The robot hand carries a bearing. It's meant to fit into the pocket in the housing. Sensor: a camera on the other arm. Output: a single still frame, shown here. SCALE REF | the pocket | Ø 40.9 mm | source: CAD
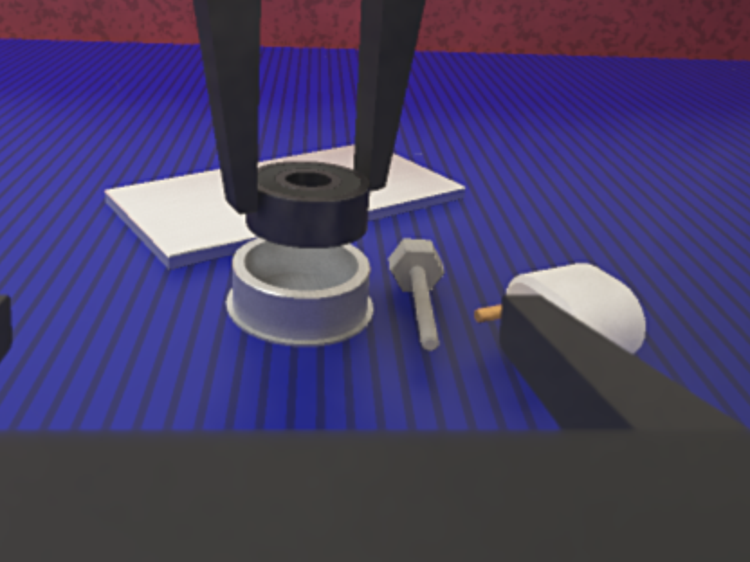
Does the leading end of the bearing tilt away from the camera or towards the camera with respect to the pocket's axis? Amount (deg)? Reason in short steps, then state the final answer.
Leading end at [306, 223]
10 mm back along its center line: [307, 195]
If it were straight, that would be at [307, 195]
The difference has a component of 0.5 px away from the camera
At about 1.18 px/mm, that's 0.5 / 1.18 = 0.4 mm
Its back end leans asin(0.4 / 10) = 2° that way, so its leading end points towards the camera
=> 2° towards

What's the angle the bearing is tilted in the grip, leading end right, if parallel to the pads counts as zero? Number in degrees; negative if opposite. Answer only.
-3

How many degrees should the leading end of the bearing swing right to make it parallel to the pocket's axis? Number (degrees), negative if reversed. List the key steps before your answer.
Leading end at [306, 223]
10 mm back along its center line: [307, 195]
If it were straight, that would be at [307, 195]
The difference has a component of 0.3 px right
At about 3.08 px/mm, that's 0.3 / 3.08 = 0.1 mm
Its back end leans asin(0.1 / 10) = 1° that way, so its leading end points left
=> 1

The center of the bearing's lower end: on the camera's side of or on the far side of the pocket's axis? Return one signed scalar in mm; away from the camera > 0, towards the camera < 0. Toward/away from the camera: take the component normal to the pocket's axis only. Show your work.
Leading end at [306, 223], pocket at [301, 261]
Gap along the axis ≈ 21.5 mm
Pushed straight in, it lands at [303, 281]
Its miss has a component of 19.4 px towards the camera
Scale that way ≈ 1.38 px/mm
Offset = 19.4 / 1.38 = 14.1 mm
=> -14.1
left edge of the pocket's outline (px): [244, 259]
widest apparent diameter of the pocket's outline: 115 px
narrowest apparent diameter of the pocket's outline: 54 px
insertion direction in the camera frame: [-0.01, 0.94, 0.33]
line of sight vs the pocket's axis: 62°
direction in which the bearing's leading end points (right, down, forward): [-0.03, 0.96, 0.29]
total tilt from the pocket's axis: 3°
